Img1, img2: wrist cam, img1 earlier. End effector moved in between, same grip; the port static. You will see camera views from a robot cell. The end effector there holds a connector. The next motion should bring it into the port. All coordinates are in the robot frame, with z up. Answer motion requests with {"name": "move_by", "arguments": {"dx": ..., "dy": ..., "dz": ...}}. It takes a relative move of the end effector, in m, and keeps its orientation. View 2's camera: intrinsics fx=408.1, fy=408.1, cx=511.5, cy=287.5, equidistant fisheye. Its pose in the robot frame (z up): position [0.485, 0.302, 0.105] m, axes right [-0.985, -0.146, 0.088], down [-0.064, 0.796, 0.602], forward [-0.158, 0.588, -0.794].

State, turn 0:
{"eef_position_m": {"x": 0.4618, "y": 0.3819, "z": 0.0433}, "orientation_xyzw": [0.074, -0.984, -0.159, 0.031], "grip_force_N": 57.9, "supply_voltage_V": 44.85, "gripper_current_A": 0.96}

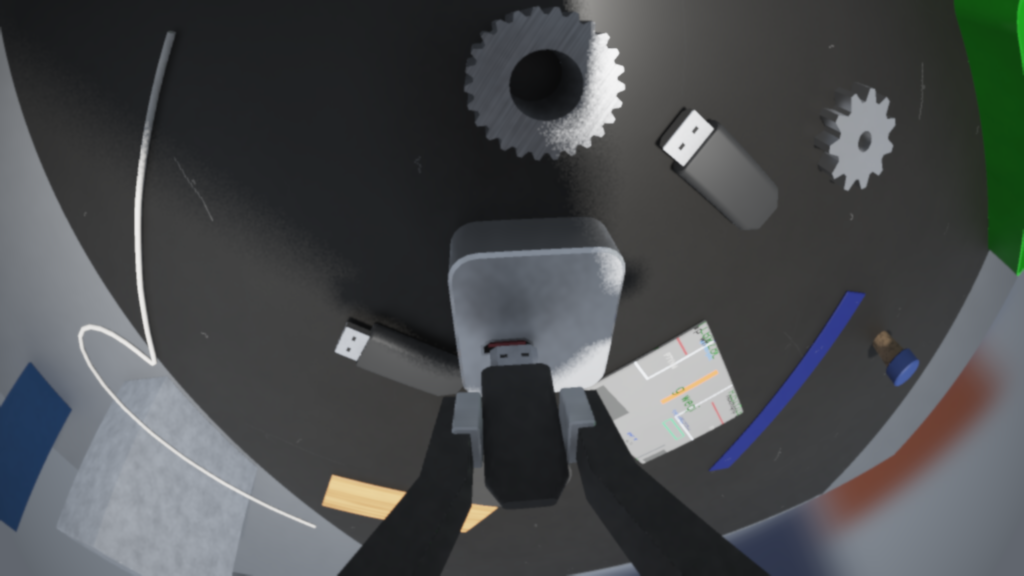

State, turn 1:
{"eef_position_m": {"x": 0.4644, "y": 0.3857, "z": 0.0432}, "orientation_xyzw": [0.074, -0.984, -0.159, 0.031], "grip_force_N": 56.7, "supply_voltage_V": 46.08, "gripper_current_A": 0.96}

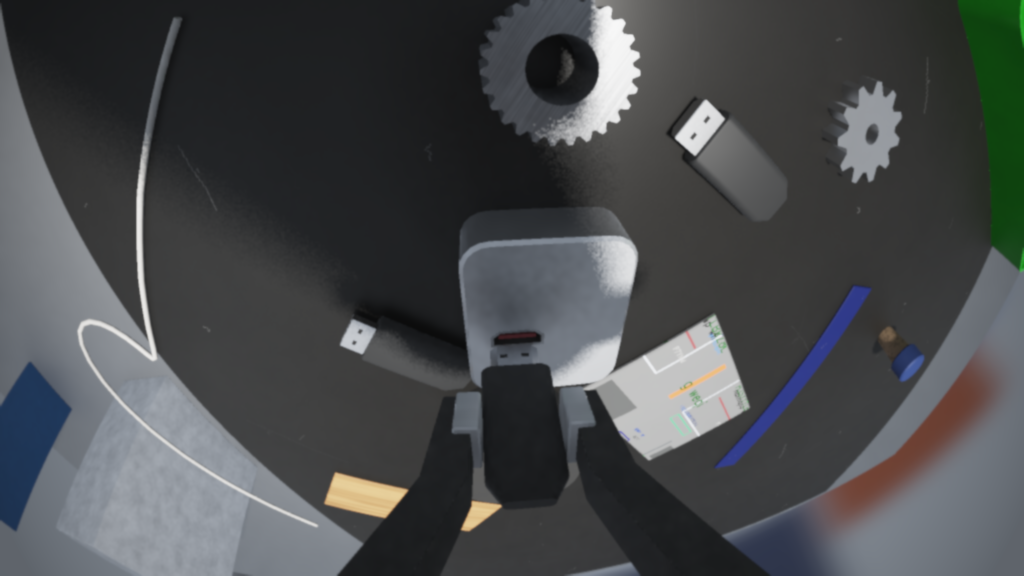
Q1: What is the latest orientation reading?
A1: [0.074, -0.984, -0.159, 0.031]
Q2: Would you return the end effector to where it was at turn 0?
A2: {"name": "move_by", "arguments": {"dx": -0.0026, "dy": -0.0038, "dz": 0.0001}}
